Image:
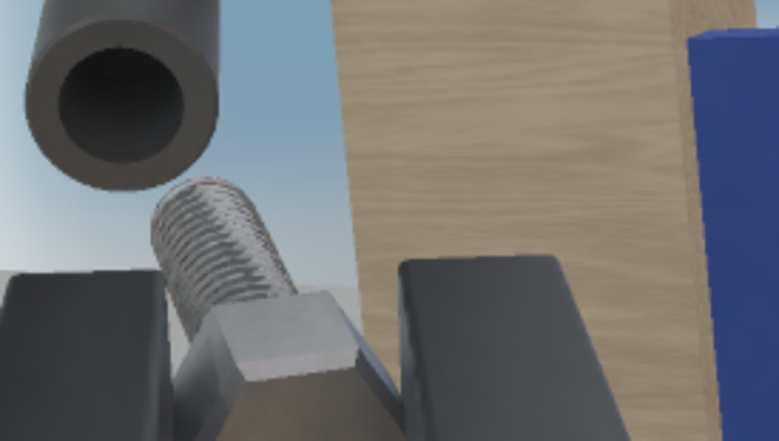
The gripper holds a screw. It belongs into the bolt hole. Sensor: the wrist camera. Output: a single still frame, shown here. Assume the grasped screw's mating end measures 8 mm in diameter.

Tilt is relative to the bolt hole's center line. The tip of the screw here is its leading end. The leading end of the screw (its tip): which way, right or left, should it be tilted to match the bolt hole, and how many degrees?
Right, 12°

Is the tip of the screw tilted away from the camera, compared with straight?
Yes

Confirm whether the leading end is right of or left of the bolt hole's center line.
right

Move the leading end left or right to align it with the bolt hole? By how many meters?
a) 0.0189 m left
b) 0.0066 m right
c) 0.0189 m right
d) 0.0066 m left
d

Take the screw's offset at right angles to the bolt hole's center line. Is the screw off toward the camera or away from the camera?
away from the camera

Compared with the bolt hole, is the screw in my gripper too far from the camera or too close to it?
It's too far from the camera.
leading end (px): (202, 224)
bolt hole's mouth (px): (121, 106)
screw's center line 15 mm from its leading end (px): (246, 325)
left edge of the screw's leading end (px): (149, 225)
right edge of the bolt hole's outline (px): (184, 110)
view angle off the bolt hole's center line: 24°
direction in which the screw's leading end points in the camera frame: [-0.14, -0.32, 0.94]
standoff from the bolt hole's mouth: 0.0115 m
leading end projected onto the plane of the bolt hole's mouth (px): (204, 156)
